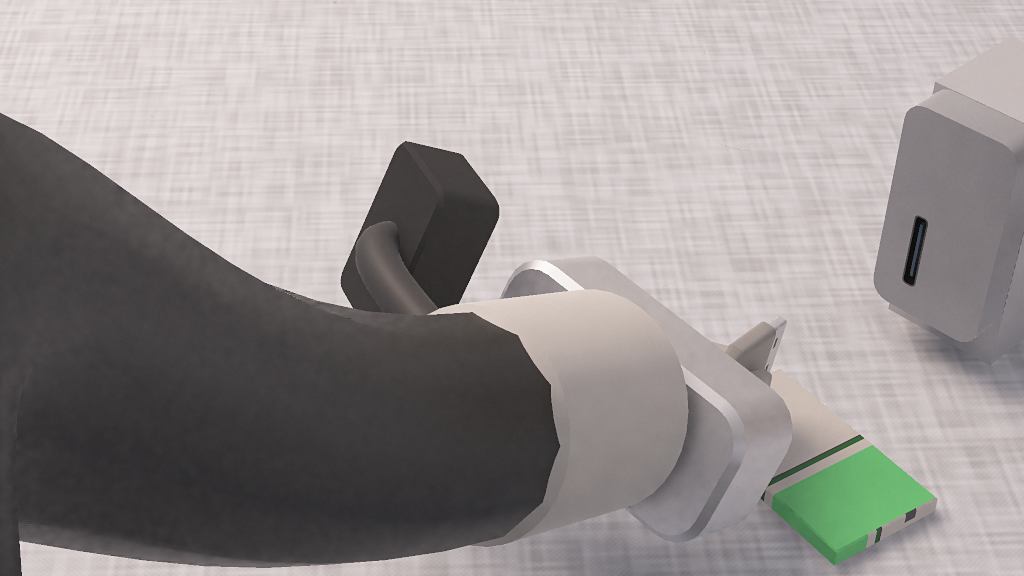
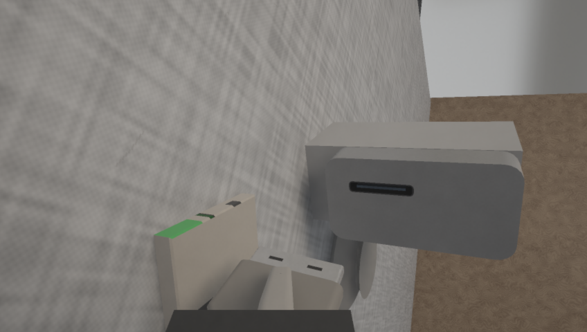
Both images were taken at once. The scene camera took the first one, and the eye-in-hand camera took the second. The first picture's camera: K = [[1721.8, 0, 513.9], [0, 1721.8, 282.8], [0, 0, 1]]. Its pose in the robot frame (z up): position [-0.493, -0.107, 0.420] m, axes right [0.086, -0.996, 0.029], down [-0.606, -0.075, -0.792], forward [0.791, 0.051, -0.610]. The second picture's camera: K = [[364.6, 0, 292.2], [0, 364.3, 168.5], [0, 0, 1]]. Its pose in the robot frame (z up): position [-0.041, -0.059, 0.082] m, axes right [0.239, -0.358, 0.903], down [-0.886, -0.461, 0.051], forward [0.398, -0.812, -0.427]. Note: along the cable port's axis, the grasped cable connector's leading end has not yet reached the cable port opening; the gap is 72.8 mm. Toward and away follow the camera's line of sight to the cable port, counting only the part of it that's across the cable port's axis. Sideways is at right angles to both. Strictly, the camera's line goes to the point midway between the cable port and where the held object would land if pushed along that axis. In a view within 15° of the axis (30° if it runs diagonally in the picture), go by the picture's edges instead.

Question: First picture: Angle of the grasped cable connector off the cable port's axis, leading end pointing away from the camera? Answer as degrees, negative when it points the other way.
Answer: 4
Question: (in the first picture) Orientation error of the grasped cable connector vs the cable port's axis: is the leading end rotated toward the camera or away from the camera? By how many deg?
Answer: 4 degrees away
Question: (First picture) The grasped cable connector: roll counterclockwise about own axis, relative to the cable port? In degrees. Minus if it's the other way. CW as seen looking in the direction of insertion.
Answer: -7
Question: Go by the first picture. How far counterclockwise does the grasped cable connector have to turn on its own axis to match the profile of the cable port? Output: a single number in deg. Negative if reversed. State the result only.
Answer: 7
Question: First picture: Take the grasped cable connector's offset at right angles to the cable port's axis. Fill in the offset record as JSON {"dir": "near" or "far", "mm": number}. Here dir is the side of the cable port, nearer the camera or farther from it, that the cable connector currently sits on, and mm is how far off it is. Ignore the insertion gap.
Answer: {"dir": "far", "mm": 12}
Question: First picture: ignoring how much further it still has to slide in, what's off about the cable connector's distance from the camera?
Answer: it's too far
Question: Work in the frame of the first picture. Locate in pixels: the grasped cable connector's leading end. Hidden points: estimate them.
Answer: [772, 348]
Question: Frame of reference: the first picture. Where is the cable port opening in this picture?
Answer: [915, 251]
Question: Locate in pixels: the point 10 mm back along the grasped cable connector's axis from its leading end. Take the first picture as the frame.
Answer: [756, 360]
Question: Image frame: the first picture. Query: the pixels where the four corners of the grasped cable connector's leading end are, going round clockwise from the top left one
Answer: [778, 314], [788, 320], [767, 381], [758, 375]
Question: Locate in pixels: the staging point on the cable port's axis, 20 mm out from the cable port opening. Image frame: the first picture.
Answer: [883, 273]
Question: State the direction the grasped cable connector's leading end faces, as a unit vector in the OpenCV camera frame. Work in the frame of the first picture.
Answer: [0.67, -0.40, 0.63]
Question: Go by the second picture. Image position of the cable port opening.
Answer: [380, 188]
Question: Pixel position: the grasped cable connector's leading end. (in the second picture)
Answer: [299, 259]
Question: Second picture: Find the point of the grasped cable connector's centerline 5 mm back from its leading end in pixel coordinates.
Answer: [294, 269]
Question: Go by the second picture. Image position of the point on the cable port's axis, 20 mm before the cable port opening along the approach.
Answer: [370, 207]
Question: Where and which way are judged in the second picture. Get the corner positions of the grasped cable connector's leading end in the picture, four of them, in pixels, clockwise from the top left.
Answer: [258, 245], [344, 265], [343, 275], [259, 254]
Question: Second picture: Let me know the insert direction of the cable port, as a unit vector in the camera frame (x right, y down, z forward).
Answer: [0.41, -0.37, 0.83]
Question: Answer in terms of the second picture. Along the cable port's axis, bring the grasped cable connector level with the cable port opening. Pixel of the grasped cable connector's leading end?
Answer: [358, 173]
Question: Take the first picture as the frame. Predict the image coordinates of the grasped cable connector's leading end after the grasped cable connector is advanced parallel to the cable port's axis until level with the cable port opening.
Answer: [894, 264]
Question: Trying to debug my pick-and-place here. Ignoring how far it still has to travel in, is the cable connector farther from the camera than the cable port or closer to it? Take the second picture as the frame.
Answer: Closer
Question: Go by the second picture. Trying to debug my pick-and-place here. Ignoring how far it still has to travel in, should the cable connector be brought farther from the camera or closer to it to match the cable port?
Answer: Farther
